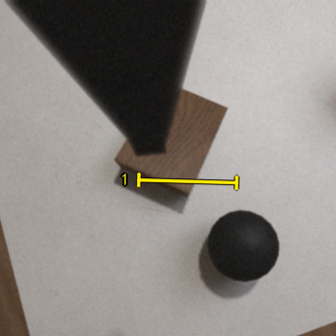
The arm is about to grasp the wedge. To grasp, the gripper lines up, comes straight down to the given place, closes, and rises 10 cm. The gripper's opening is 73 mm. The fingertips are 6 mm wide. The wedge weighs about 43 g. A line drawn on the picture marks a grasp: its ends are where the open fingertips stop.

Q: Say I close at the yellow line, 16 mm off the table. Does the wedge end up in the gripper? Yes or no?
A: No
